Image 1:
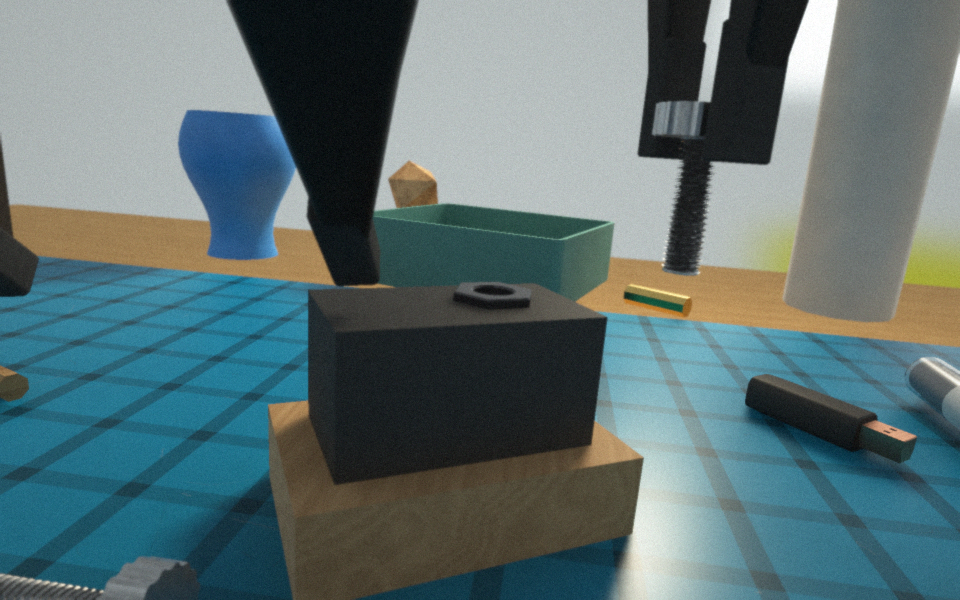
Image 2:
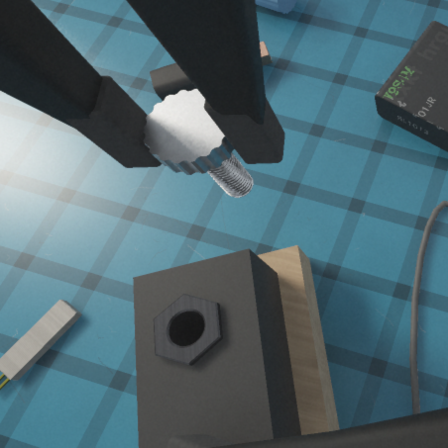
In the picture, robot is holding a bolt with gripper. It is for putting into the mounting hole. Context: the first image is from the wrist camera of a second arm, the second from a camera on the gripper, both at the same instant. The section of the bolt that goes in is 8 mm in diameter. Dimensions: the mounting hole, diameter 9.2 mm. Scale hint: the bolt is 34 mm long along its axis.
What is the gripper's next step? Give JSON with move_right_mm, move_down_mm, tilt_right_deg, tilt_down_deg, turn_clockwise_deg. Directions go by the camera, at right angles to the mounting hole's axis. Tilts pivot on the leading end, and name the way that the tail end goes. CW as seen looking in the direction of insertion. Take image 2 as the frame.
{"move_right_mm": -10.4, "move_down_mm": 38.3, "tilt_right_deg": 0, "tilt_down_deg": 0, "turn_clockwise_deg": 0}
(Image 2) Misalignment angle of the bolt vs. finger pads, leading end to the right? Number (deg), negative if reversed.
0.0
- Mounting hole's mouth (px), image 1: (493, 290)
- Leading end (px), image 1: (680, 272)
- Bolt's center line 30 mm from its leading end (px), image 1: (702, 126)
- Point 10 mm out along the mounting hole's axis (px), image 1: (497, 245)
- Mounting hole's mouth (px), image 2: (186, 328)
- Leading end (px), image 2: (239, 185)
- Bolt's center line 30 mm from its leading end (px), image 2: (194, 133)
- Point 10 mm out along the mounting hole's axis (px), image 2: (168, 322)
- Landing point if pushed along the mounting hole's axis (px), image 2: (248, 195)
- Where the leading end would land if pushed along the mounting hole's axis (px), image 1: (674, 307)
